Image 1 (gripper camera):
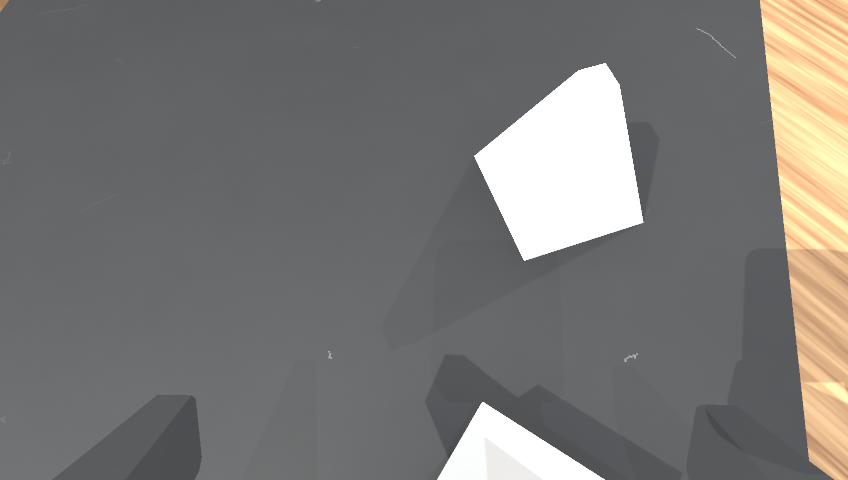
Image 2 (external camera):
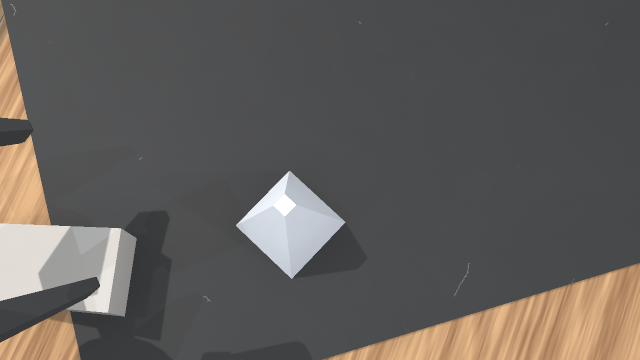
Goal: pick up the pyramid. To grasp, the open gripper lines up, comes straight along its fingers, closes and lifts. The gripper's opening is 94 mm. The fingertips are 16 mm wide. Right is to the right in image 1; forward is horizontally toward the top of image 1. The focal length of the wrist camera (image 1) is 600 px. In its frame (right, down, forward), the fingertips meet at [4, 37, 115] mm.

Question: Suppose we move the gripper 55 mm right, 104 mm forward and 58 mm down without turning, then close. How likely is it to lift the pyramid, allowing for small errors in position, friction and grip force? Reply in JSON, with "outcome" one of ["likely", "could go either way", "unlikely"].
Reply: {"outcome": "could go either way"}

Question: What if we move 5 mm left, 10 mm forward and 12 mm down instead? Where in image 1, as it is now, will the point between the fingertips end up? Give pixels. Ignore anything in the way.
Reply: [418, 396]

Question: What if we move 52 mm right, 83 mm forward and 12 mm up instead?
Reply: [659, 66]

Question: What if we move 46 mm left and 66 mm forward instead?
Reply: [250, 150]

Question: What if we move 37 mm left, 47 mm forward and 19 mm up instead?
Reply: [257, 168]

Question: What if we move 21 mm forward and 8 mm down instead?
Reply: [442, 340]

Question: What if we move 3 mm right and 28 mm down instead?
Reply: [452, 454]

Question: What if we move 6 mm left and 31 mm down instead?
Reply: [414, 456]
